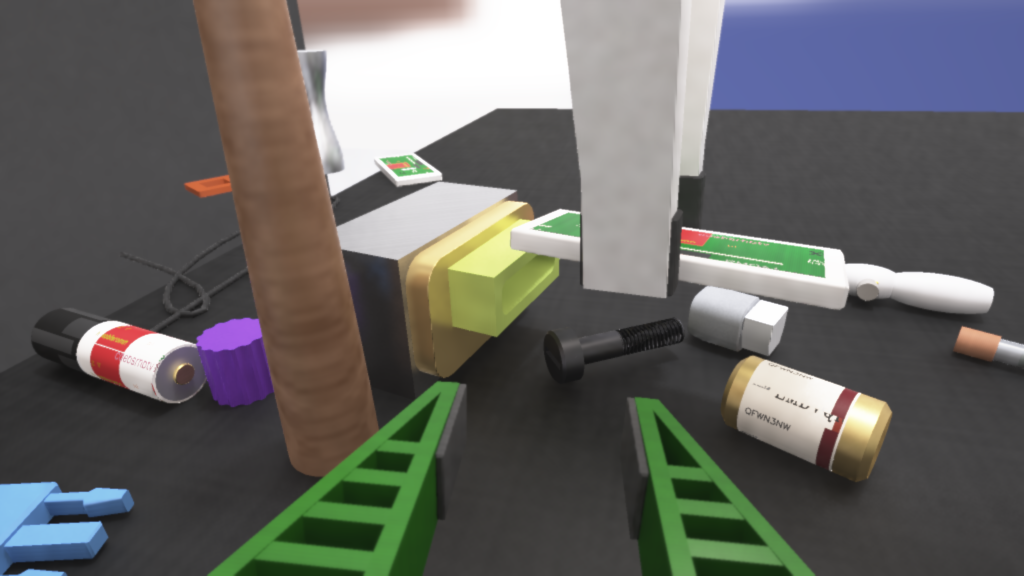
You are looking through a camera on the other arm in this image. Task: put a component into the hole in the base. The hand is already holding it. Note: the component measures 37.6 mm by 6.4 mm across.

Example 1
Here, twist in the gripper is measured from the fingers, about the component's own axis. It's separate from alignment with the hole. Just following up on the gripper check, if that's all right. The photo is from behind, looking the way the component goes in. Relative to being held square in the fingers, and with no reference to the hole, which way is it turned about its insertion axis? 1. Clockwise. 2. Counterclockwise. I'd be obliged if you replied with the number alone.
1

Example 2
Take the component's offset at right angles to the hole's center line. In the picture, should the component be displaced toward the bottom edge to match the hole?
Yes

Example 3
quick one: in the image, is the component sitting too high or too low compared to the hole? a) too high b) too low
a

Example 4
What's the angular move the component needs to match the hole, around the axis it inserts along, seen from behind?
7 degrees counterclockwise

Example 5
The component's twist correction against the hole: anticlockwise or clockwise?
The twist correction is anticlockwise.

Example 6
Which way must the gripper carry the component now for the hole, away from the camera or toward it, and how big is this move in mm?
Away from the camera, 12.8 mm.

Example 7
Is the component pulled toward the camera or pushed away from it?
pulled
